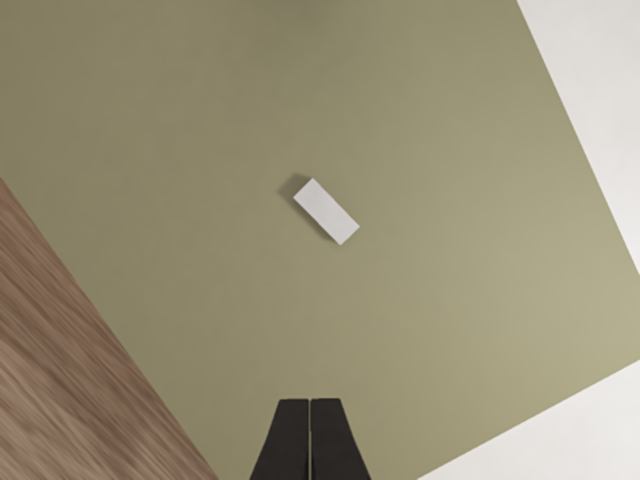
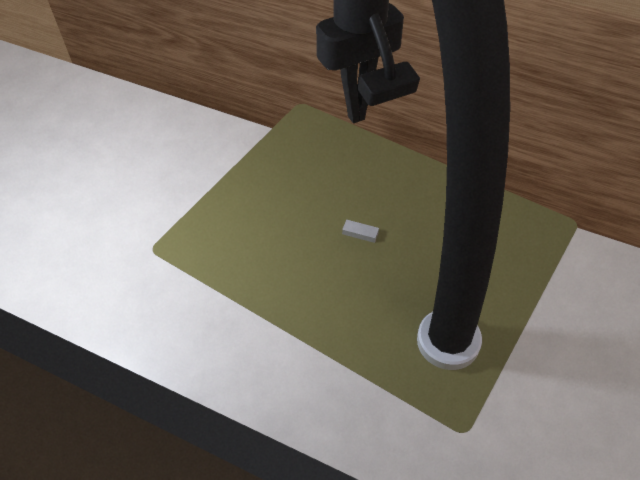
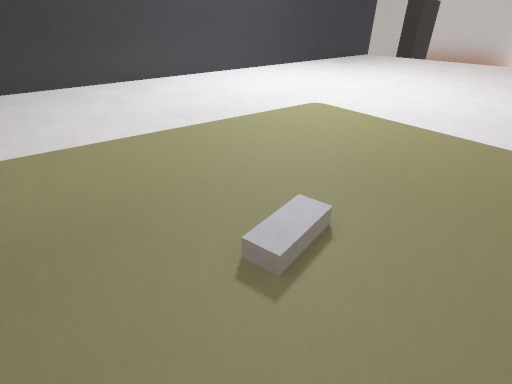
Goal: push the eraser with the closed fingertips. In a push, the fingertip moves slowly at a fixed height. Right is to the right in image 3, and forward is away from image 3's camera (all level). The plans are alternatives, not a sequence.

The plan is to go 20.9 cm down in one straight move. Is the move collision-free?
No

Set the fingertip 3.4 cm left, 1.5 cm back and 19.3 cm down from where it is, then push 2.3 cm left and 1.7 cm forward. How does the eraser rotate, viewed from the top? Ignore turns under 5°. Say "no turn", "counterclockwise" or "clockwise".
clockwise

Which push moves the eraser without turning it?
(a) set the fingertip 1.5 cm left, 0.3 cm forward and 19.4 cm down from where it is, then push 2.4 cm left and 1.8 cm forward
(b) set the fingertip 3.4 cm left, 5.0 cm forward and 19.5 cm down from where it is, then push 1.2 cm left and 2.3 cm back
(b)

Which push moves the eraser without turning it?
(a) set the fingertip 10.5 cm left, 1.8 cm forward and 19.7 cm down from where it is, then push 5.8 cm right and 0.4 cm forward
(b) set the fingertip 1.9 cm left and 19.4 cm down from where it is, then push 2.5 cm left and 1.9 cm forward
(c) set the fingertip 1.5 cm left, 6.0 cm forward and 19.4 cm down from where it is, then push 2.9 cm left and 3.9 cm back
(c)

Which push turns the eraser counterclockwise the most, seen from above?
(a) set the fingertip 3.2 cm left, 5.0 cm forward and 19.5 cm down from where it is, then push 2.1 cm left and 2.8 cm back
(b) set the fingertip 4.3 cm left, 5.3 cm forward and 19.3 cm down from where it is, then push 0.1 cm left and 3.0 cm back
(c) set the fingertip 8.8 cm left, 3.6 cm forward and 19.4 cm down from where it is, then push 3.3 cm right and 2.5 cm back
(a)

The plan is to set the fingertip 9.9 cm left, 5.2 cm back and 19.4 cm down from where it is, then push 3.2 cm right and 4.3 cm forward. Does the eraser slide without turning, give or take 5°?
Yes.

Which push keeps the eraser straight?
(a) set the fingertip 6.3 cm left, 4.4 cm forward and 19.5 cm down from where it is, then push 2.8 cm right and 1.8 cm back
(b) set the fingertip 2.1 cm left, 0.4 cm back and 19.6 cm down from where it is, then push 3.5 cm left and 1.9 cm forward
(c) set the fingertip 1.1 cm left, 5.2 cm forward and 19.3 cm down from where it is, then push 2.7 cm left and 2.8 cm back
(c)

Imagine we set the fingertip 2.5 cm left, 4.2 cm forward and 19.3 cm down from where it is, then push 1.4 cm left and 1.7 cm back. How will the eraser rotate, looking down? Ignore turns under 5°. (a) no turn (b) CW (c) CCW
a

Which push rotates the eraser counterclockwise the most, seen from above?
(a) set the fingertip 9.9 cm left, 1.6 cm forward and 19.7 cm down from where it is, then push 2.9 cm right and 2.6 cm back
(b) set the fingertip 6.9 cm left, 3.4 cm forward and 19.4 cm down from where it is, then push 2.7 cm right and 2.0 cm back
(a)
